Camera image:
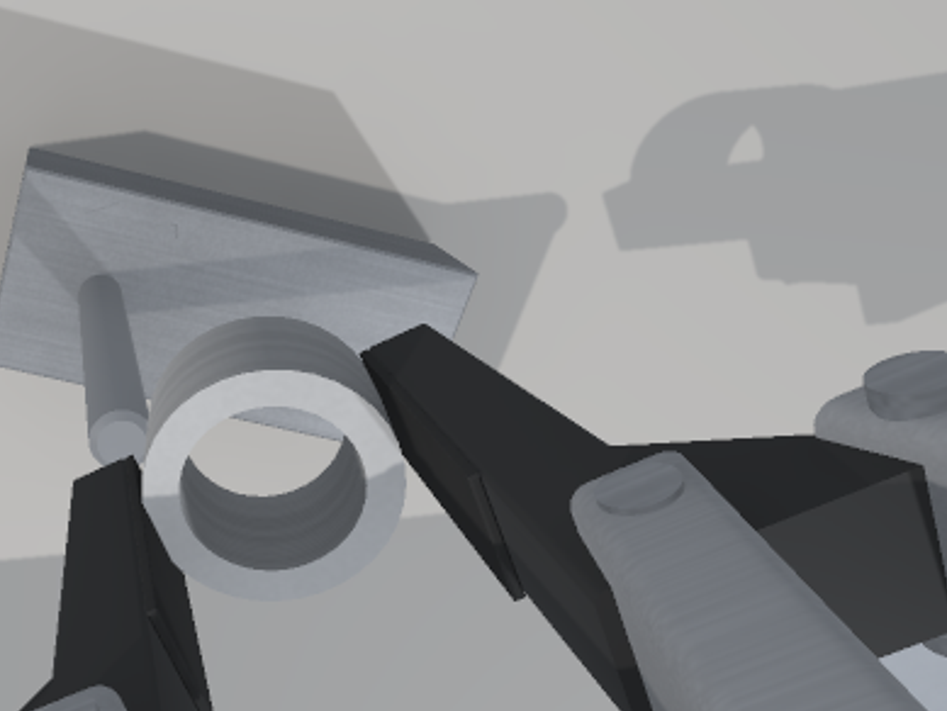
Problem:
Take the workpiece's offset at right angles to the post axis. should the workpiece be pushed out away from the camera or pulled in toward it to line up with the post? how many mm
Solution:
pushed out away from the camera, 2 mm
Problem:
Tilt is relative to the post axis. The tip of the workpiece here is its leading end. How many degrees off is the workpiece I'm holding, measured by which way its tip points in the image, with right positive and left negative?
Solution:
7°
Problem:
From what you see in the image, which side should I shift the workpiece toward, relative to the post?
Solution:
The left
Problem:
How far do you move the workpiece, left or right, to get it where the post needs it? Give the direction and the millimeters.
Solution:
15 mm left
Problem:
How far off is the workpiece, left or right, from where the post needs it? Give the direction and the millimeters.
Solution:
15 mm right
